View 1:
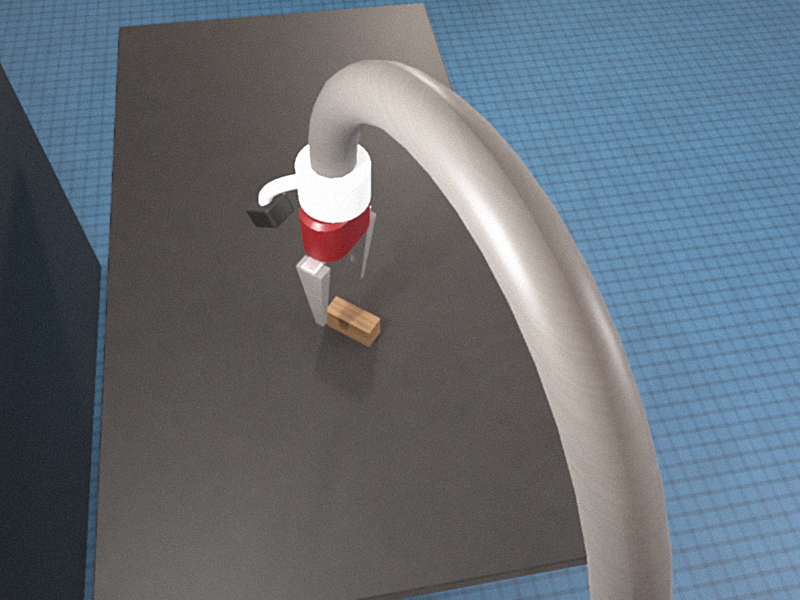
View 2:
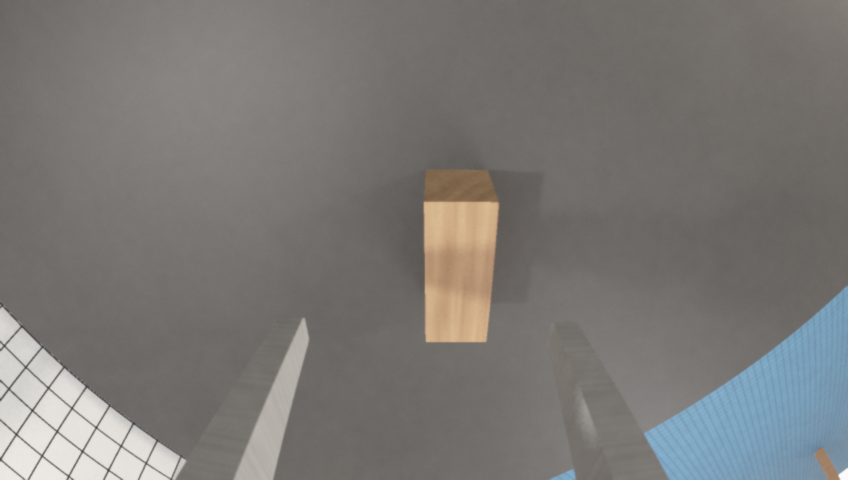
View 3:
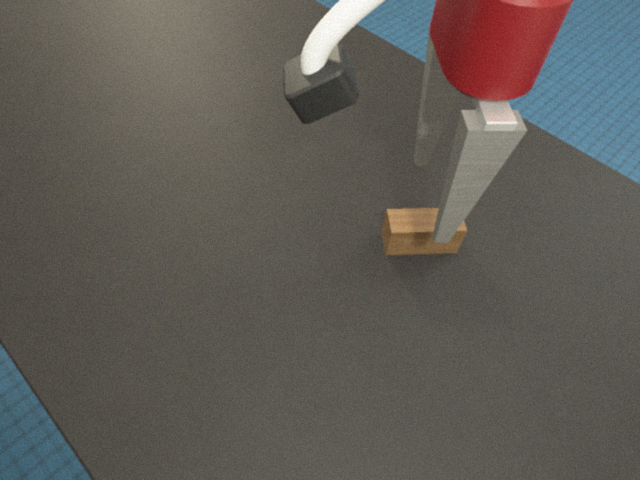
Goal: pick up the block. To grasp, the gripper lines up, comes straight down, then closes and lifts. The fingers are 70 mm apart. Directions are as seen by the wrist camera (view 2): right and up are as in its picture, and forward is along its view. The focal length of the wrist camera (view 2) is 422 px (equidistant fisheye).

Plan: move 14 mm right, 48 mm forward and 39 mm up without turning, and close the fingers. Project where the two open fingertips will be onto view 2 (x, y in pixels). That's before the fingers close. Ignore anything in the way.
(372, 205) and (548, 208)

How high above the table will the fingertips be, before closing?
9 mm

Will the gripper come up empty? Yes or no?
No

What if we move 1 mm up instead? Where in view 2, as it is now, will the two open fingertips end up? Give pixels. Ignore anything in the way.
(306, 326) and (549, 330)

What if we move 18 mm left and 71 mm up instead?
(254, 91) and (486, 87)

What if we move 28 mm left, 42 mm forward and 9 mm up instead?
(266, 282) and (444, 287)

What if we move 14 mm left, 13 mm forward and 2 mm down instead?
(278, 324) and (495, 331)

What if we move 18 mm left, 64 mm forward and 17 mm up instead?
(305, 259) and (465, 263)

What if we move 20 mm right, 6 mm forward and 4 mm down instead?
(377, 338) and (602, 337)

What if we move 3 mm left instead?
(297, 327) and (540, 332)
